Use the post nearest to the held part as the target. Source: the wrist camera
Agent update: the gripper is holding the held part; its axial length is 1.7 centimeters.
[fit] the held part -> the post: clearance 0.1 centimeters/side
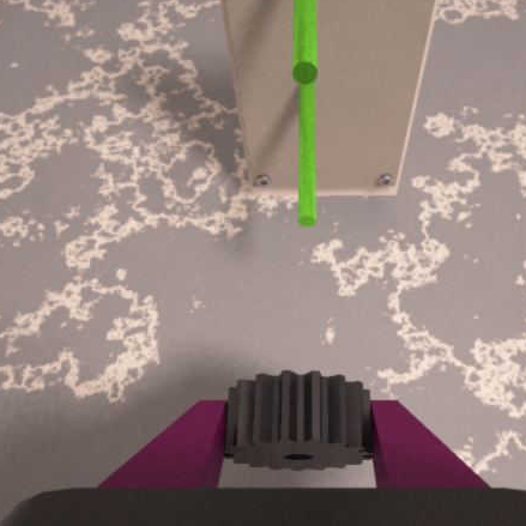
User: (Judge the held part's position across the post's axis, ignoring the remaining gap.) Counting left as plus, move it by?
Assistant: -2 mm

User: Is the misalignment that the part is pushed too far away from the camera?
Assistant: Yes
